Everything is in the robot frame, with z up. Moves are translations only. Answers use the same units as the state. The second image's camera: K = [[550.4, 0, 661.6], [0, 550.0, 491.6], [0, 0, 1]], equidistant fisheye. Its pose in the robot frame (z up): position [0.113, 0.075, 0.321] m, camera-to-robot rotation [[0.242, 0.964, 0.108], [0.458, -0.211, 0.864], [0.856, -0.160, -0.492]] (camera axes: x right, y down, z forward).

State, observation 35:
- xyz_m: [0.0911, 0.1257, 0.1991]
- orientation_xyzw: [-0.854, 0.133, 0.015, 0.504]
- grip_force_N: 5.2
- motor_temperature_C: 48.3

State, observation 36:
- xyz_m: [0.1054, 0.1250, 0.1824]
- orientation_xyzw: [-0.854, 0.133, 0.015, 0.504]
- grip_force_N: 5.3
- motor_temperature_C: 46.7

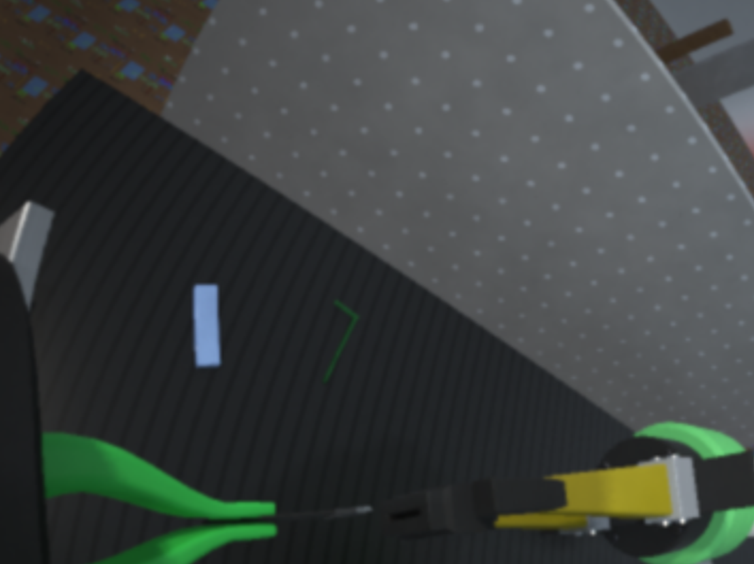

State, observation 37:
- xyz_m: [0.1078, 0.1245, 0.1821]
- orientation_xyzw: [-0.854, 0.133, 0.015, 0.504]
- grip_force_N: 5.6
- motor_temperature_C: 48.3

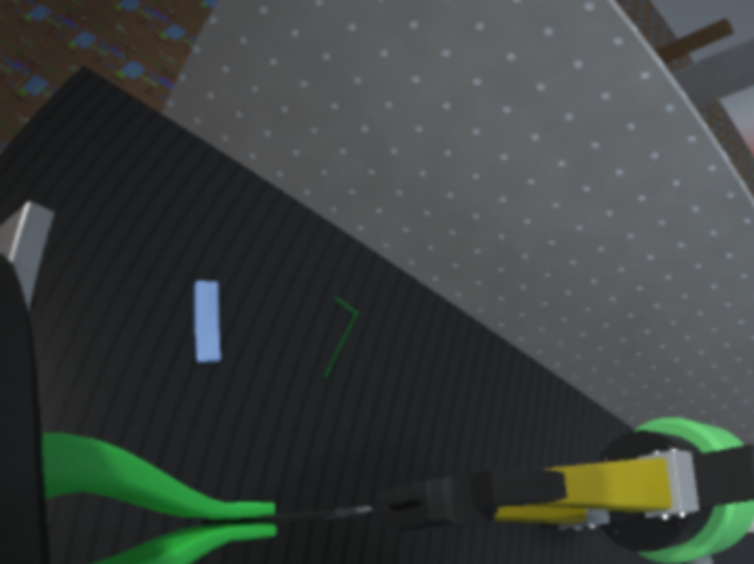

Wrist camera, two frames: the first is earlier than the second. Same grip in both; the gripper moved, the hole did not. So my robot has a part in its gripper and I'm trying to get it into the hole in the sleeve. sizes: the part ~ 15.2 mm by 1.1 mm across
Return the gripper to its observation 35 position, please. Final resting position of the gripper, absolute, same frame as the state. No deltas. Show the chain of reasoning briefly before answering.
Now at [0.1078, 0.1245, 0.1821]
Move by [-0.0167, 0.0012, 0.0170]
x: 0.1078 - 0.0167 = 0.0911
y: 0.1245 + 0.0012 = 0.1257
z: 0.1821 + 0.0170 = 0.1991
Answer: [0.0911, 0.1257, 0.1991]

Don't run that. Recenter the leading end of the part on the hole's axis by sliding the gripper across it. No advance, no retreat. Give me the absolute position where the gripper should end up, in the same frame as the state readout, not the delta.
[0.1075, 0.1247, 0.1872]
